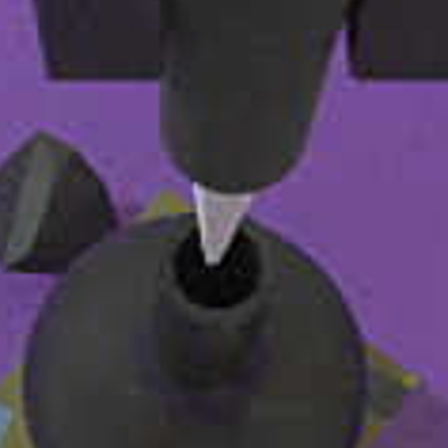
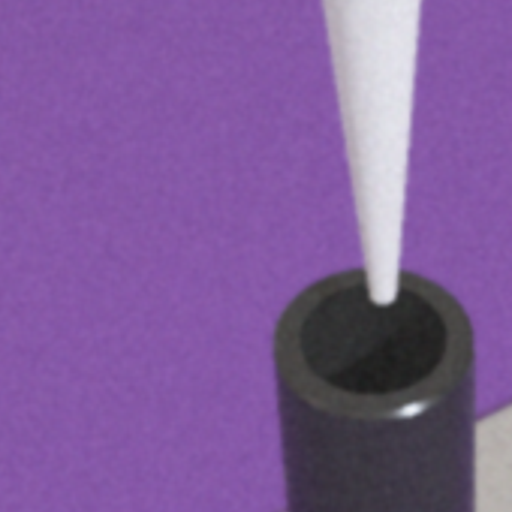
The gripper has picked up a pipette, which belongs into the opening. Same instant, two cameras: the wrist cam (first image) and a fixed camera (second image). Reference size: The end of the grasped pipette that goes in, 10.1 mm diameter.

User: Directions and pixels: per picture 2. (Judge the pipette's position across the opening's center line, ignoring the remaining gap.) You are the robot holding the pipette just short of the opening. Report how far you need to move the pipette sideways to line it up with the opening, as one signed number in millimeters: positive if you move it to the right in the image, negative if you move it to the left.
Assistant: -0.9 mm
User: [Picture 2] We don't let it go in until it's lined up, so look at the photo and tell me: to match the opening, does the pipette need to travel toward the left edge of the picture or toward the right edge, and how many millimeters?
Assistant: Toward the left edge, 0.9 mm
